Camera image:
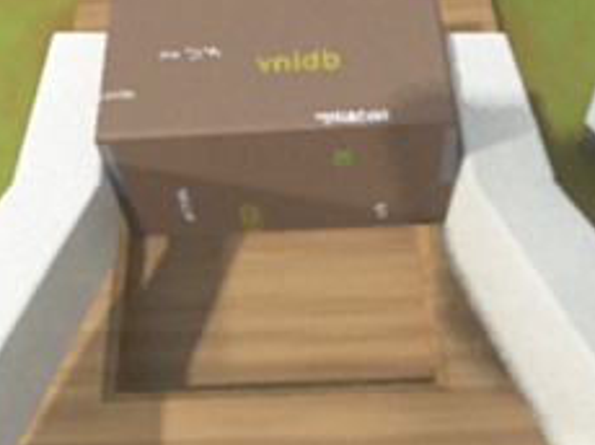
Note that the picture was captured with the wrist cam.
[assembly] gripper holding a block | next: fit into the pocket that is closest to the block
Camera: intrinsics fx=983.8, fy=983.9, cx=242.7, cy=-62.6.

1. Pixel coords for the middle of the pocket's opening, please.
[271, 275]

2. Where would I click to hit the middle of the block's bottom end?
[285, 144]

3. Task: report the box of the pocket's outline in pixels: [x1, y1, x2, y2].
[112, 174, 437, 390]

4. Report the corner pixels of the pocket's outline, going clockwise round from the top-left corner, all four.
[129, 188], [411, 174], [437, 379], [112, 390]

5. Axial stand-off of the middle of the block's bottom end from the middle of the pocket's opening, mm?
29.1 mm

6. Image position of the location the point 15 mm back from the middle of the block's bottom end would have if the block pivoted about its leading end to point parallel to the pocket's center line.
[277, 84]

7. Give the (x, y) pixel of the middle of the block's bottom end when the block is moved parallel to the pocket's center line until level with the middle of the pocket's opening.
[296, 236]

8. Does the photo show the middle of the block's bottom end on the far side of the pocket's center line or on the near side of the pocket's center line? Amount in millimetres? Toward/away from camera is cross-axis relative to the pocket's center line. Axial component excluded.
5.9 mm to the far side

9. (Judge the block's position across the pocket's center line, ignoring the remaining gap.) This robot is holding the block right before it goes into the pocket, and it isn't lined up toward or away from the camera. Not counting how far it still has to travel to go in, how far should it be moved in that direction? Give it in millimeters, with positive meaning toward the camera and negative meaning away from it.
+5.9 mm

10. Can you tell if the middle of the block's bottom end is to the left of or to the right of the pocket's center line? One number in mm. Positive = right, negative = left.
+5.0
